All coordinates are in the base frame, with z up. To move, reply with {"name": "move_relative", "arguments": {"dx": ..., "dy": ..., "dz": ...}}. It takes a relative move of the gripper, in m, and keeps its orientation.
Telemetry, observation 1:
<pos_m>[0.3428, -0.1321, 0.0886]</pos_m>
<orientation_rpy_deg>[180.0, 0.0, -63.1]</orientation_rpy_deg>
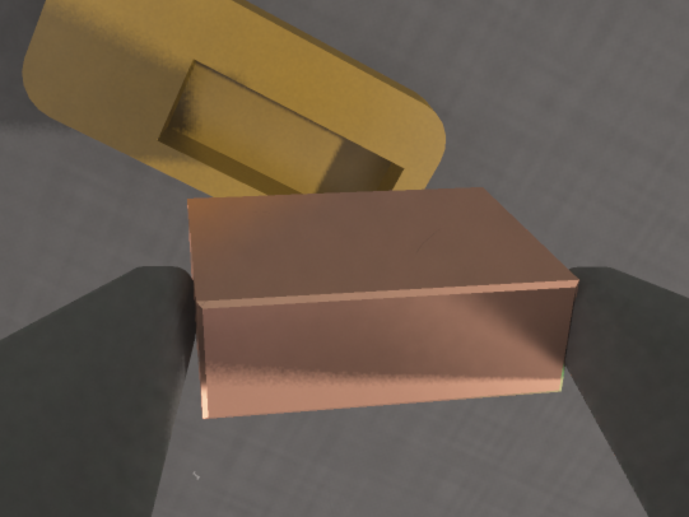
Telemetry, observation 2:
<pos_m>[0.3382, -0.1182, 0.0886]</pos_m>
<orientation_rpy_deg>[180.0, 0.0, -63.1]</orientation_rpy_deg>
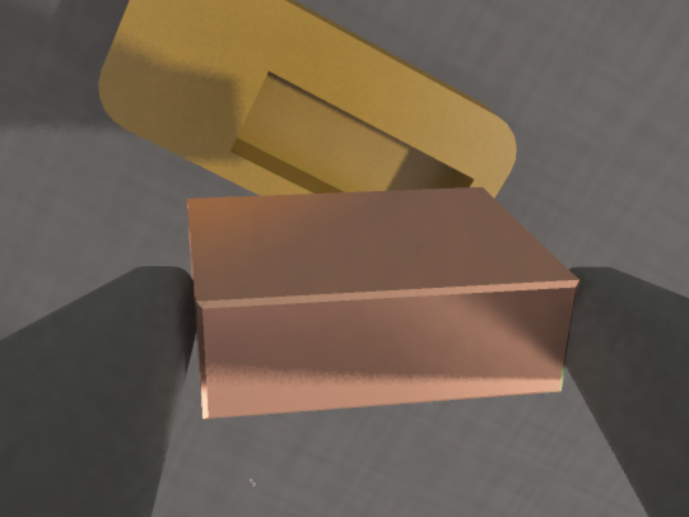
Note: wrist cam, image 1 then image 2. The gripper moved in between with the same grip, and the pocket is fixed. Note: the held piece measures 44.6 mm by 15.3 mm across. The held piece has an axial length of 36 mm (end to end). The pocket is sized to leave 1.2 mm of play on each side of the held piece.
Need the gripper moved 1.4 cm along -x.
{"name": "move_relative", "arguments": {"dx": -0.0140, "dy": 0.0000, "dz": 0.0000}}

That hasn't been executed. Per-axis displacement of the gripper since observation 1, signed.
[-0.0046, 0.0139, 0.0000]

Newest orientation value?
[180.0, 0.0, -63.1]
